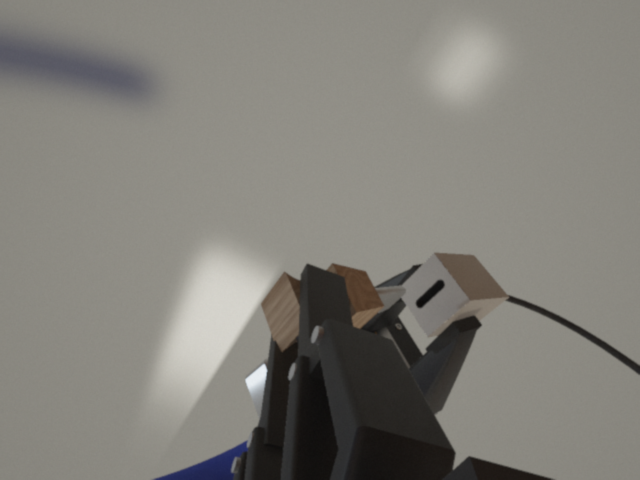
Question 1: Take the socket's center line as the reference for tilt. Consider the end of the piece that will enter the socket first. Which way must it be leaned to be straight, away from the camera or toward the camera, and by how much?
Away from the camera, 4°
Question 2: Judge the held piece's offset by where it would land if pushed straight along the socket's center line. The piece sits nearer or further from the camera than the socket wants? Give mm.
Further, 2 mm.
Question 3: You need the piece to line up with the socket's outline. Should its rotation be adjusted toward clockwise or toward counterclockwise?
It should be adjusted toward counterclockwise.
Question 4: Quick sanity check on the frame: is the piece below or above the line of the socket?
Below
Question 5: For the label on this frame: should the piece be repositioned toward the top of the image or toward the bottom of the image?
Top
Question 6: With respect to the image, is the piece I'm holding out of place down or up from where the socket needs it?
down
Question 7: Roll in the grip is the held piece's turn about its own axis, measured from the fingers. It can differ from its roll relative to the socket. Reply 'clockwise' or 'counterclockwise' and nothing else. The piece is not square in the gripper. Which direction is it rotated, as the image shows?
clockwise
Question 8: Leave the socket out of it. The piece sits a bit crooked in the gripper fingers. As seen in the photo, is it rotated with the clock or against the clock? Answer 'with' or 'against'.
with
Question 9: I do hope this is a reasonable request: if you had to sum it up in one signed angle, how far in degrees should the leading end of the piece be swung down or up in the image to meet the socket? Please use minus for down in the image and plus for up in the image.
-2°
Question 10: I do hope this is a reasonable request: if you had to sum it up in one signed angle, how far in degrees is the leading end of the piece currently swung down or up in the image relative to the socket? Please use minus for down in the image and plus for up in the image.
+2°
